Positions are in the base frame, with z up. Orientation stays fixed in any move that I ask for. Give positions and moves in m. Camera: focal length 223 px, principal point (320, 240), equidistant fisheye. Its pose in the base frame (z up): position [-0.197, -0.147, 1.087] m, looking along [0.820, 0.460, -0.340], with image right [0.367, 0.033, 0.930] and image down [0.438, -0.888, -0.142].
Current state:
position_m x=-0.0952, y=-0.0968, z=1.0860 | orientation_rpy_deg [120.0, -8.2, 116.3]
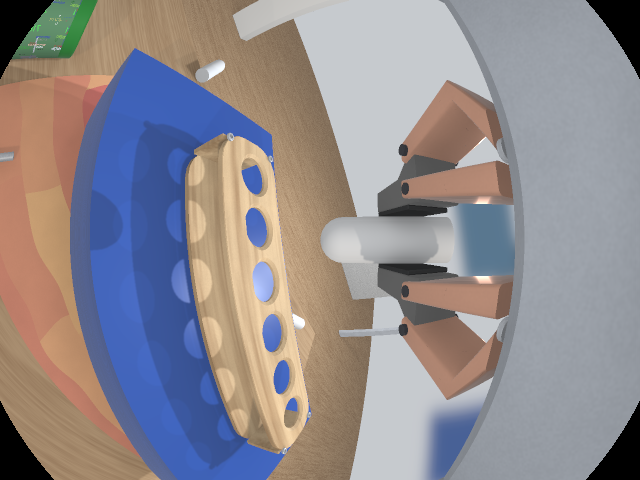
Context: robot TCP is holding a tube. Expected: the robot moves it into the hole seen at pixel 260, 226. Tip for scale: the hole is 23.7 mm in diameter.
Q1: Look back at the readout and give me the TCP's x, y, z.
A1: x=-0.0952, y=-0.0968, z=1.0860
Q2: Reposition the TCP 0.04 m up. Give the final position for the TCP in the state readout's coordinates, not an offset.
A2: x=-0.0952, y=-0.0968, z=1.1260
